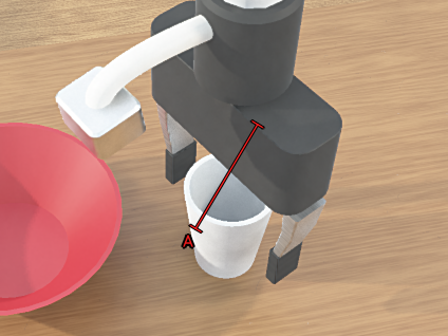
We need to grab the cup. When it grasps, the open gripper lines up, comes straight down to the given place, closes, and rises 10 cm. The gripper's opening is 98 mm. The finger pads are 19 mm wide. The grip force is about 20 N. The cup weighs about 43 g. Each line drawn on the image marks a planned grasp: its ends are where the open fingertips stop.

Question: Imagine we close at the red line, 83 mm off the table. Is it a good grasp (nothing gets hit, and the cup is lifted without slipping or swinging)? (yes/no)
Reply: no
